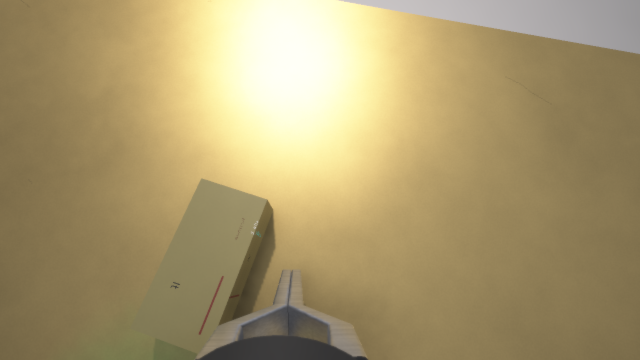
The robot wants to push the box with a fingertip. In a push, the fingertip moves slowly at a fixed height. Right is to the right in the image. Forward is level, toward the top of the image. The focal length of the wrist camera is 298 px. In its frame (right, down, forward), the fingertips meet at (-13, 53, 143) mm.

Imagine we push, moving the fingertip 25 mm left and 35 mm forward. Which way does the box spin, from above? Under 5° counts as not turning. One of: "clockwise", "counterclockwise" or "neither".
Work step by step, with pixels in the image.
The push goes from (292, 289) to (245, 217).
In the image, it goes mostly up.
The center of mass is at (211, 260).
The push's line passes right of the center of mass.
Pushing up, right of the center of mass, turns it counterclockwise.
Answer: counterclockwise
